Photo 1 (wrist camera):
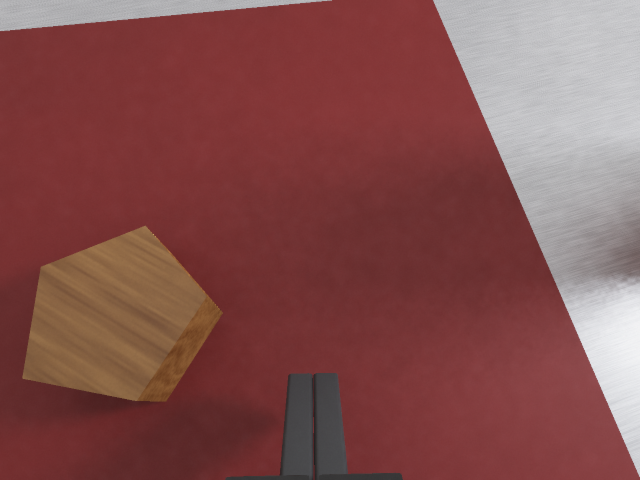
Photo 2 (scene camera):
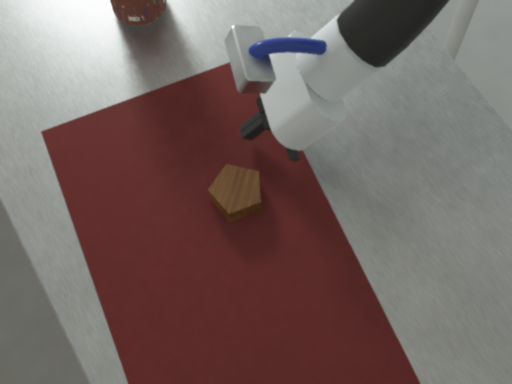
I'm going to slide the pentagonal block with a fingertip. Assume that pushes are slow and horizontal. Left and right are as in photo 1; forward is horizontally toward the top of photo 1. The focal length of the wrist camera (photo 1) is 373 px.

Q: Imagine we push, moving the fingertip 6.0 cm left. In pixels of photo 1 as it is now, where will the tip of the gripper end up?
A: (124, 390)

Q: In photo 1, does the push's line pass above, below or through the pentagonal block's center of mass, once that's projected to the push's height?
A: Below it

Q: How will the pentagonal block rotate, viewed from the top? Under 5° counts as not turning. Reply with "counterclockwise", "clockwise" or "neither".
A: clockwise

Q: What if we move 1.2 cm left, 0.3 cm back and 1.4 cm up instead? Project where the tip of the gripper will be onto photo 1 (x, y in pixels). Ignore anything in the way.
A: (269, 401)

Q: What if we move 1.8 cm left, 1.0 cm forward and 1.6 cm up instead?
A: (250, 350)

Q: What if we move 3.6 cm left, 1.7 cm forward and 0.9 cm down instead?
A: (211, 339)

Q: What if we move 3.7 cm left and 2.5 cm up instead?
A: (166, 387)
